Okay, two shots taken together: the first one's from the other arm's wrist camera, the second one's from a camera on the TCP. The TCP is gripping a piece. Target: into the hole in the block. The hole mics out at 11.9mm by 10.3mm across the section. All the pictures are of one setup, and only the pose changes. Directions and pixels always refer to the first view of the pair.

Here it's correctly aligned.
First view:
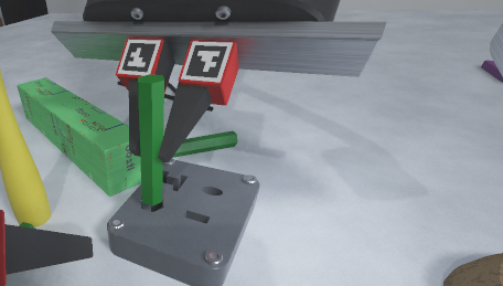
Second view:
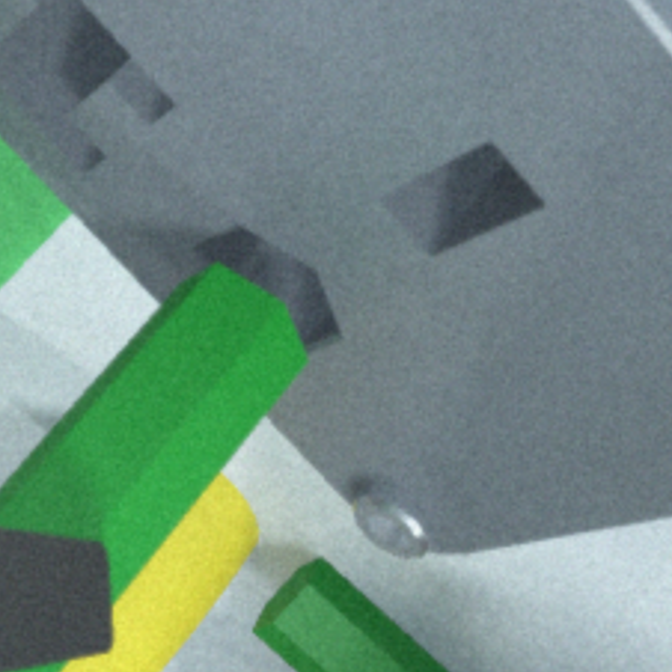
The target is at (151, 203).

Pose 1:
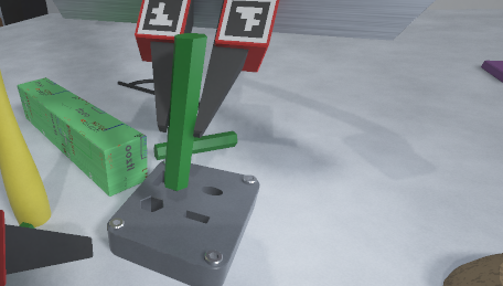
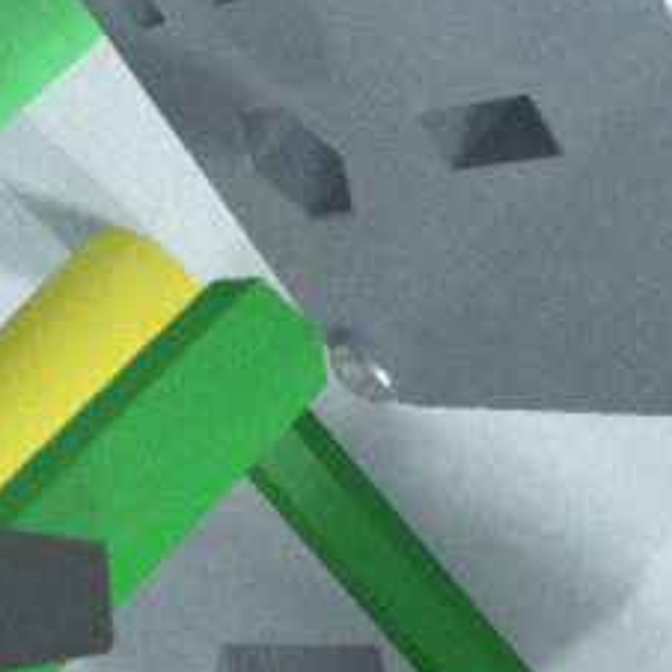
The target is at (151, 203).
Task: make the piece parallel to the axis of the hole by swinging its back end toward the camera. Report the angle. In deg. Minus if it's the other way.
2
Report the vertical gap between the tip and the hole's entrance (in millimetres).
17 mm

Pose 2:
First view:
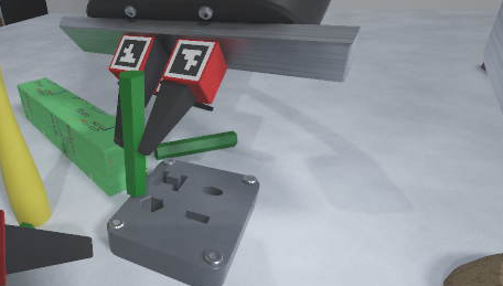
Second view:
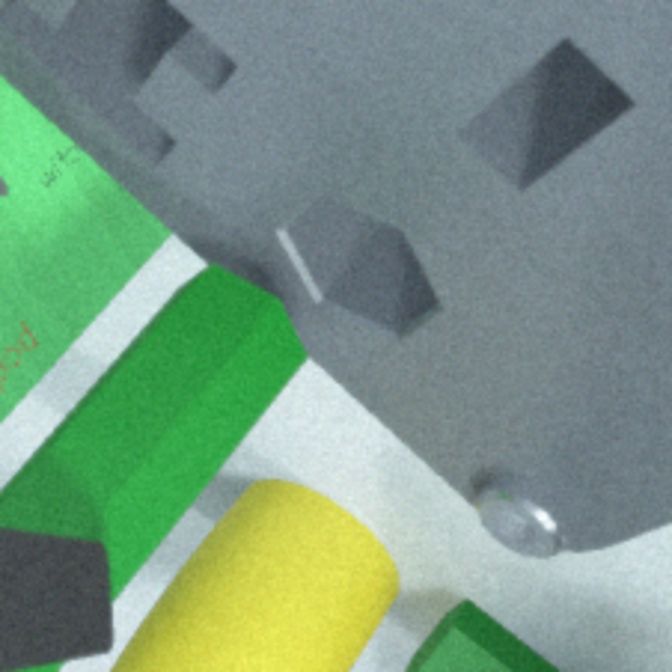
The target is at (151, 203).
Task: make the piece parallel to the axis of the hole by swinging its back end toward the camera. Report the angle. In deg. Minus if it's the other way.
0
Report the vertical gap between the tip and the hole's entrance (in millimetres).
3 mm

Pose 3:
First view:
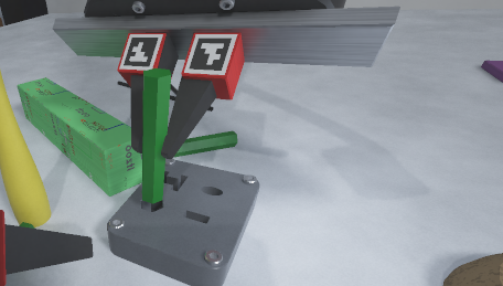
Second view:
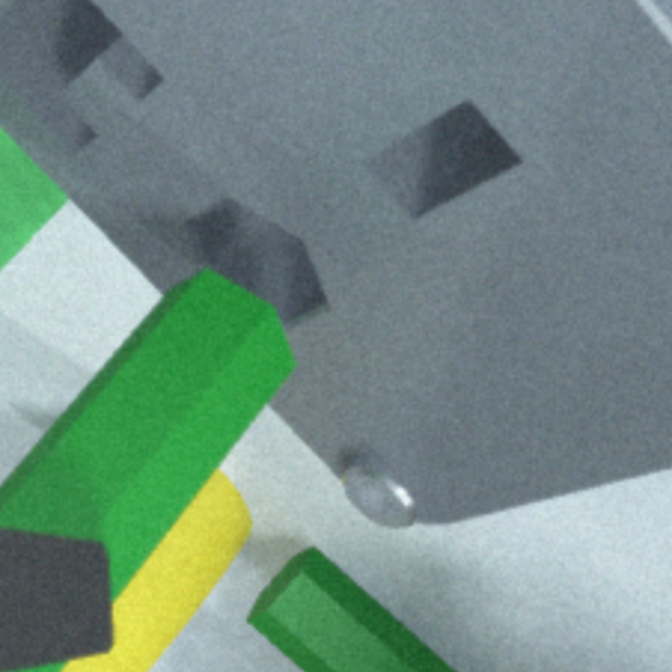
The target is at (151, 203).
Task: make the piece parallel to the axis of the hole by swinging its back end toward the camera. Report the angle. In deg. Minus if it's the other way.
-1
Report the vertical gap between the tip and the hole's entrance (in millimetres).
6 mm

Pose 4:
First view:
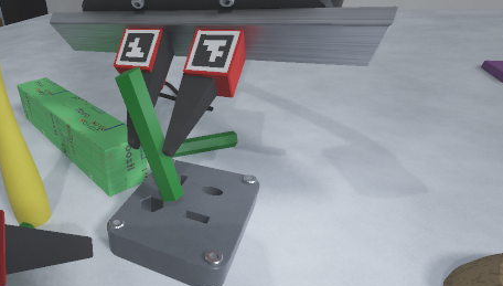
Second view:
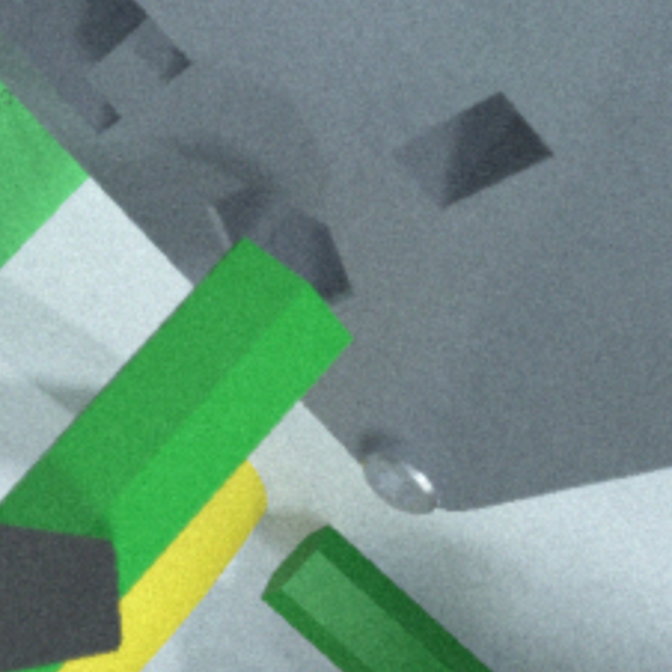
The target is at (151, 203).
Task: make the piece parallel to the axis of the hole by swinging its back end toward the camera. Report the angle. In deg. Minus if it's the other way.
6
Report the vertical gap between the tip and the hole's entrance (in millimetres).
8 mm
